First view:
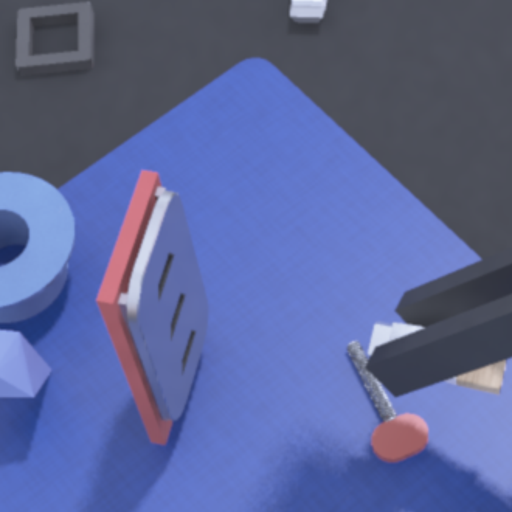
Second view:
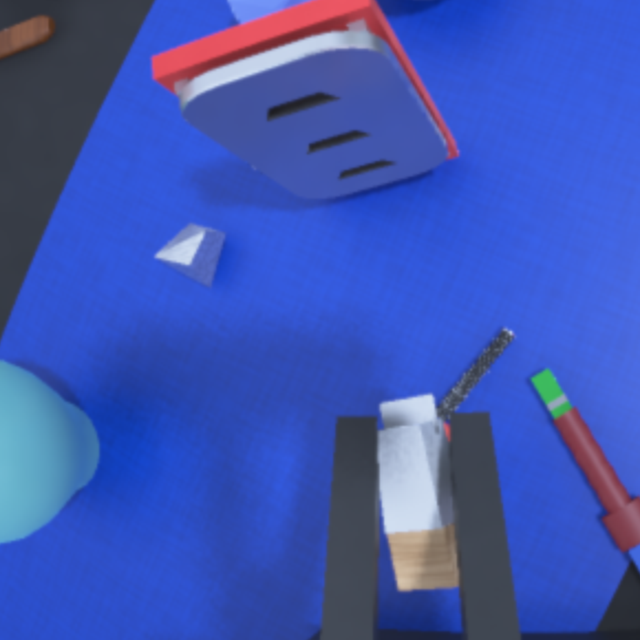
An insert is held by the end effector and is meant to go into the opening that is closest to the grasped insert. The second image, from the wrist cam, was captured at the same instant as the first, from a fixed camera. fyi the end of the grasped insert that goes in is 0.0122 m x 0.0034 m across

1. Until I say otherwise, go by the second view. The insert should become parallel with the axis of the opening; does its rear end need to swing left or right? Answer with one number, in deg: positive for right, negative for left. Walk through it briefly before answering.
Leading end at (402, 399)
30 mm back along its center line: (430, 539)
If it were straight, that would be at (433, 540)
The difference has a component of 3.0 px left
At about 4.91 px/mm, that's 3.0 / 4.91 = 0.6 mm
Its rear end leans asin(0.6 / 30) = 1° that way, so its leading end points right
So: 1

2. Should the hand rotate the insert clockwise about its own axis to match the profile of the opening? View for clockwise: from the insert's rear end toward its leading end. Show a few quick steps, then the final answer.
Across its leading end, its midline runs from (379, 403) to (426, 395)
Matched to the opening, that would run from (376, 404) to (429, 394)
So it's rolled about 17° counterclockwise
So: yes
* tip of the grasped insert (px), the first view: (371, 339)
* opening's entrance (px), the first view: (177, 313)
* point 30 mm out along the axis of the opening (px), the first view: (275, 330)
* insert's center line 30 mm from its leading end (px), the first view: (473, 362)
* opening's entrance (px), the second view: (335, 140)
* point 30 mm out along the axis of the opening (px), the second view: (362, 270)
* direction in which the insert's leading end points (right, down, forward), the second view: [-0.19, -0.95, 0.24]
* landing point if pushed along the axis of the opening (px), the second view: (347, 137)
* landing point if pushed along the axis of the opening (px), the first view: (179, 305)

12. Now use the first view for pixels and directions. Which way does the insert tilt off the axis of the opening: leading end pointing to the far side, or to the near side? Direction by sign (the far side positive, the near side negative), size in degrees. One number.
-1
